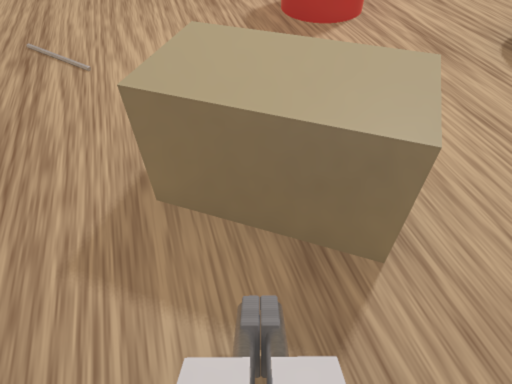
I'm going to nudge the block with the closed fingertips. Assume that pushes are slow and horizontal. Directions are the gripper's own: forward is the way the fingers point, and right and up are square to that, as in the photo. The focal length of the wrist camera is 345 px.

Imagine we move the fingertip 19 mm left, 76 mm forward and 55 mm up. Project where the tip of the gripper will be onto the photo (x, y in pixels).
[222, 149]

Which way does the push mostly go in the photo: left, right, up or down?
up

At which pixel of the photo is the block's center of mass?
[282, 135]

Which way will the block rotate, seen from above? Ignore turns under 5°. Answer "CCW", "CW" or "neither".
CW

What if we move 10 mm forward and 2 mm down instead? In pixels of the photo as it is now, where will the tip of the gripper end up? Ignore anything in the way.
[259, 311]

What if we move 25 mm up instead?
[259, 253]

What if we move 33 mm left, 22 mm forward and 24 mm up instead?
[179, 237]
